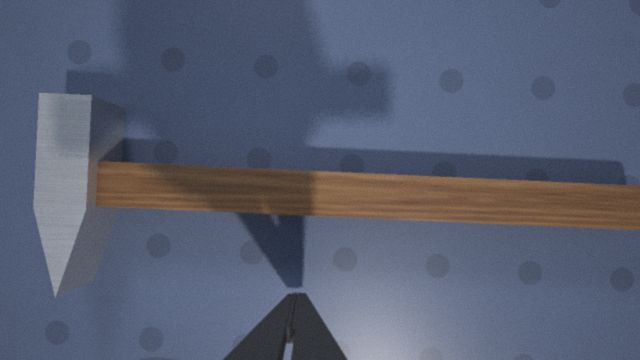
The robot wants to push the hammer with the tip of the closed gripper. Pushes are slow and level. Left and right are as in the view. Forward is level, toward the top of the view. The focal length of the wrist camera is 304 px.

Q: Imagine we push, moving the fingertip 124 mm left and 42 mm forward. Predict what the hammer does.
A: It slides, and turns clockwise by about 45° (seen from above).
